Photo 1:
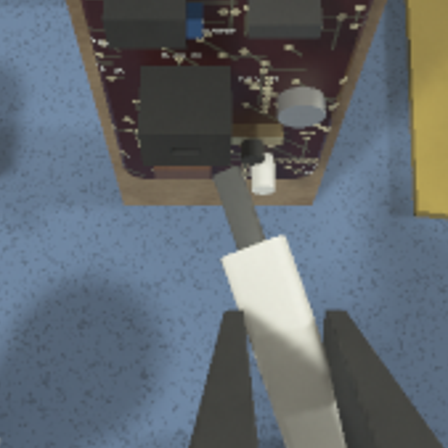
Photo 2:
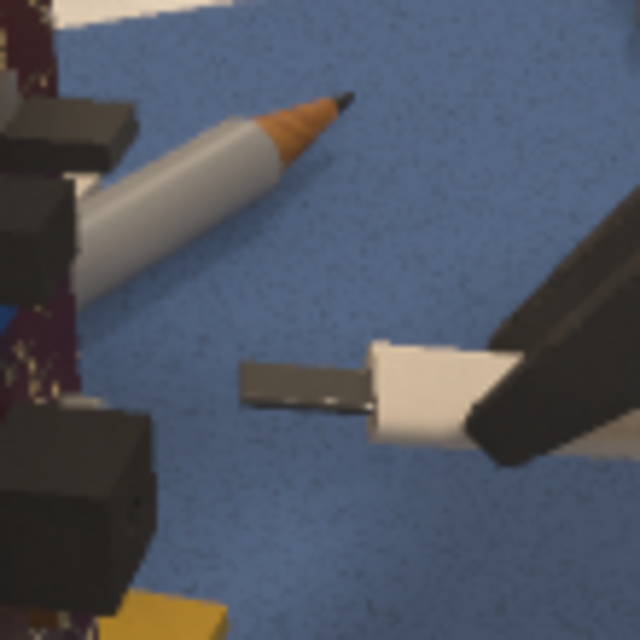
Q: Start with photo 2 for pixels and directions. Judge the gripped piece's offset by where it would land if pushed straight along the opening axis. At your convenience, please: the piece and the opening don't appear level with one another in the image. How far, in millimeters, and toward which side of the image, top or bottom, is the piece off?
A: Toward the top, 11.2 mm
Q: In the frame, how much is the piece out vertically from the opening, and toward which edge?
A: 11.2 mm, toward the top edge
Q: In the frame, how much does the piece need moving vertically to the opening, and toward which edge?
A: 11.2 mm, toward the bottom edge
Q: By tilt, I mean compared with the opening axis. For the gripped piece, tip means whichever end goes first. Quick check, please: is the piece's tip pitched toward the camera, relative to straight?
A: Yes
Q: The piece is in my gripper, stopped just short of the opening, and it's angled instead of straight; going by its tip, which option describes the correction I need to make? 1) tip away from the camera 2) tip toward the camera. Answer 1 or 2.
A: 1
